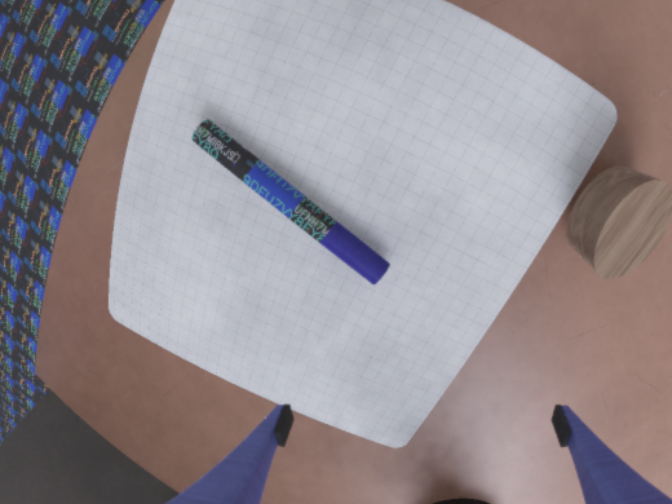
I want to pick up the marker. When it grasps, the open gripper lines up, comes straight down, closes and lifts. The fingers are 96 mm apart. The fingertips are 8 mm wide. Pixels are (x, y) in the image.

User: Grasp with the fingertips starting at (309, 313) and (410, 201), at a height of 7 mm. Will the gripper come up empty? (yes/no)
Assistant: no
